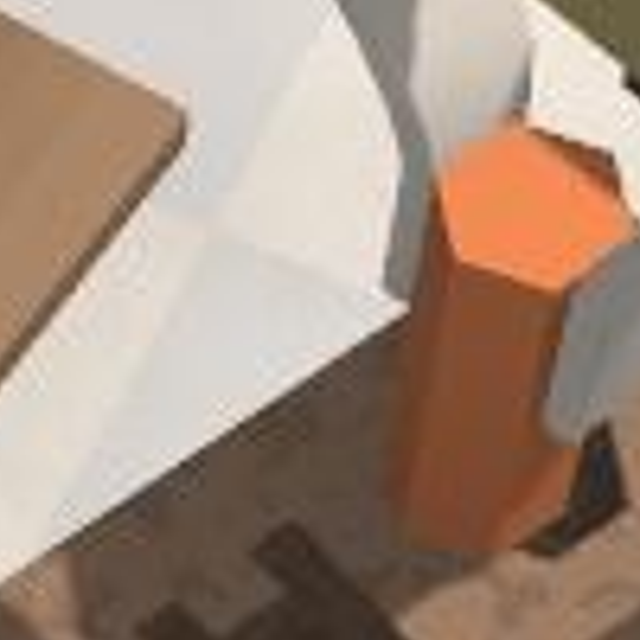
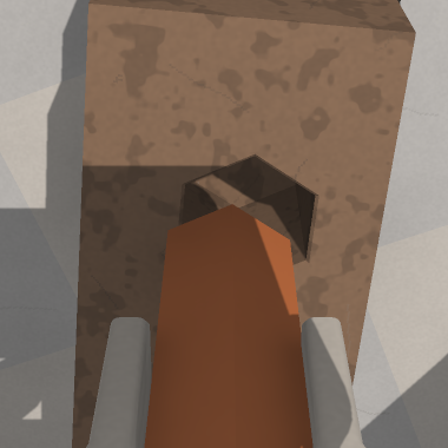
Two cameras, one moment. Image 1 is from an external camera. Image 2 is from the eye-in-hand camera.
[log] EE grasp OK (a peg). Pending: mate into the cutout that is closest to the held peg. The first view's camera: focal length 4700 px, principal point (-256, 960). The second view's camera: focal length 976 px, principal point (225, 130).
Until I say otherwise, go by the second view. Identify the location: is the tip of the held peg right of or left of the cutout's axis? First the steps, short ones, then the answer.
Tip at (225, 265), cutout at (246, 224)
Gap along the axis ≈ 1.1 mm
Pushed straight in, it lands at (225, 260)
Its miss has a component of 21.5 px left
Scale that way ≈ 8.7 px/mm
Offset = 21.5 / 8.7 = 2.5 mm
Answer: left

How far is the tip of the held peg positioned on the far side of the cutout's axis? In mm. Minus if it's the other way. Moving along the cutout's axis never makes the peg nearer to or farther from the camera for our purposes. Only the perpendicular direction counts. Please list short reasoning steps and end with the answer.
The second view: tip at (225, 265), cutout at (246, 224)
The first view: tip at (473, 482), cutout at (531, 473)
Let g be the gap along the axis, d the offset away from the second view's camera, and s the offset to the right in the second view
s ≈ -2.5 mm
In the second view it looks 4.6 mm out along the axis: 0.49 g + 0.87 d + 0.02 s = 4.6
In the first view it looks -1.8 mm out along the axis: 0.55 g - 0.72 d - 0.43 s = -1.8
Solving: g = 1.0 mm, d = 4.8 mm
Answer: 4.8

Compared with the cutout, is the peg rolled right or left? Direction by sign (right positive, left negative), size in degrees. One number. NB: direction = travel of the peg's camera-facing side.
0
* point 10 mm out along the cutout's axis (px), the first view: (547, 408)
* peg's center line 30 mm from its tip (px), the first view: (518, 276)
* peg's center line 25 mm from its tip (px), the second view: (225, 410)
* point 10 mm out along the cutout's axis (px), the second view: (248, 271)
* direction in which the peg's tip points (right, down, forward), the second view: [0.00, -0.40, 0.91]
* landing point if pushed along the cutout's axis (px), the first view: (471, 488)

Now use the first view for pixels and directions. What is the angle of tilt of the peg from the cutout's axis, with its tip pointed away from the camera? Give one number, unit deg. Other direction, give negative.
0

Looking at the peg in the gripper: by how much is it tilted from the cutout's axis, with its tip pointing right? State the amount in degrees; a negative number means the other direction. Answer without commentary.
0
